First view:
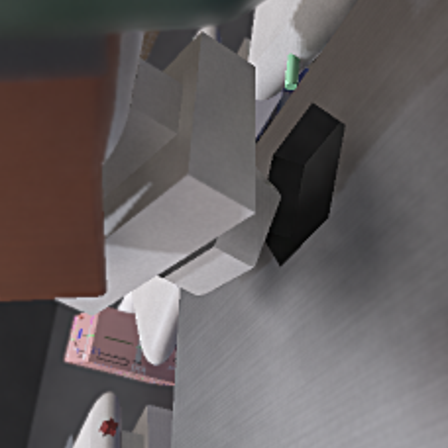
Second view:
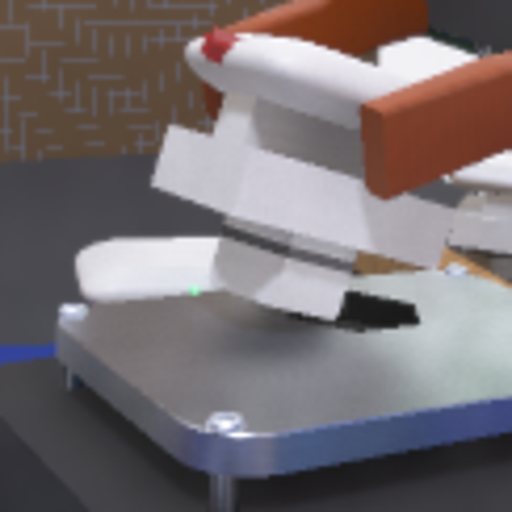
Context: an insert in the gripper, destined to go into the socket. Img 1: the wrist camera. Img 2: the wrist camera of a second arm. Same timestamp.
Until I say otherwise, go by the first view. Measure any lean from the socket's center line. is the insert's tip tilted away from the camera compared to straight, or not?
yes
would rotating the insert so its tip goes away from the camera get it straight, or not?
no
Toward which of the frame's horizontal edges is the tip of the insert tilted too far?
Toward the bottom edge
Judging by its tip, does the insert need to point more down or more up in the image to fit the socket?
up
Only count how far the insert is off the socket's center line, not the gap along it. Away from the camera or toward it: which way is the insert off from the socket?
away
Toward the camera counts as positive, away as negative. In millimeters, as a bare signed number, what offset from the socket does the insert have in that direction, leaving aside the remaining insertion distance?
-15
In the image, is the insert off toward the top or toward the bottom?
Bottom
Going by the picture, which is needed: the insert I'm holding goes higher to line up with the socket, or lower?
higher
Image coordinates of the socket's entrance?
(296, 182)
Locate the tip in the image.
(230, 229)
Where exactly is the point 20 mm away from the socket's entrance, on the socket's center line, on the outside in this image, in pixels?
(195, 152)
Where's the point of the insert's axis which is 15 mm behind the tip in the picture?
(172, 197)
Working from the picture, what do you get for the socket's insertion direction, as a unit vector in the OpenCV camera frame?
[0.96, 0.28, 0.10]
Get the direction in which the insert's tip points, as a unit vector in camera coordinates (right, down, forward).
[0.84, 0.46, 0.29]
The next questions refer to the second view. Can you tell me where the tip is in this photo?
(270, 298)
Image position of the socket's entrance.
(353, 310)
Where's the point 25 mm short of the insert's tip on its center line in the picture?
(306, 182)
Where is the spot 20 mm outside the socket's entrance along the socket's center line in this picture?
(360, 220)
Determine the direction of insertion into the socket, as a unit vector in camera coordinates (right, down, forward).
[-0.08, 0.89, 0.45]
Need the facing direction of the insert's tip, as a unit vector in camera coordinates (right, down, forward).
[-0.30, 0.92, 0.26]
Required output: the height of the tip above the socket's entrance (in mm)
4 mm
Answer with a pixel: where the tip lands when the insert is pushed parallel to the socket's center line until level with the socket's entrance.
(269, 317)
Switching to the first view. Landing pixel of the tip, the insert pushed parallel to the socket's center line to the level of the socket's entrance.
(249, 234)
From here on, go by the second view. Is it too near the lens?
Yes
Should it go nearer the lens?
No
